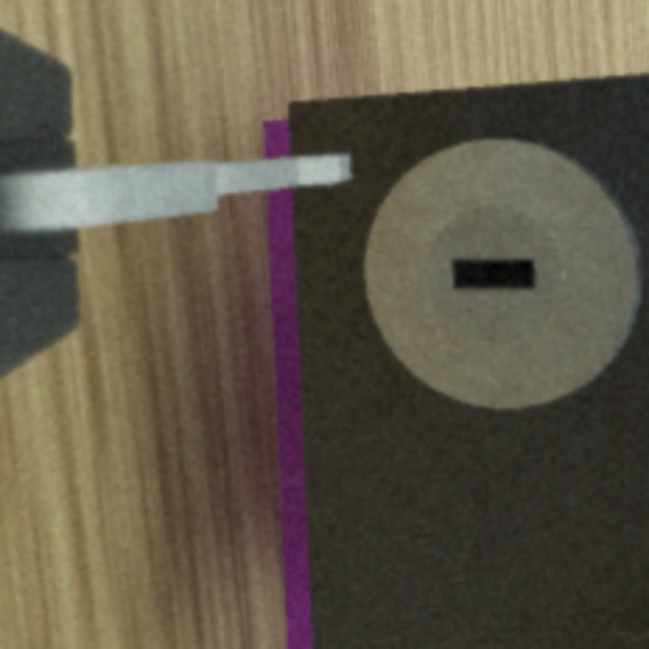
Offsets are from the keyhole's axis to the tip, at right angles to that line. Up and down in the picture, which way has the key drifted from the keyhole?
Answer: Up
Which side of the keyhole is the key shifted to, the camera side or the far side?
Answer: The far side, 7 mm.
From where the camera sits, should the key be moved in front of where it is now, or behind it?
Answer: in front
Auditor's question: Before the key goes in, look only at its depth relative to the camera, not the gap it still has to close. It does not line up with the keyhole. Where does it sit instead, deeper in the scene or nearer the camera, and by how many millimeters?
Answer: Deeper in the scene, 7 mm
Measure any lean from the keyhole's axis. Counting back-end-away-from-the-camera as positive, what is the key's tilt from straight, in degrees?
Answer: 5.4 degrees
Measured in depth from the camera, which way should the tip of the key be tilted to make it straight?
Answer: Away from the camera
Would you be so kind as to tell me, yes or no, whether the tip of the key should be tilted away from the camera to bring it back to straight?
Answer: Yes
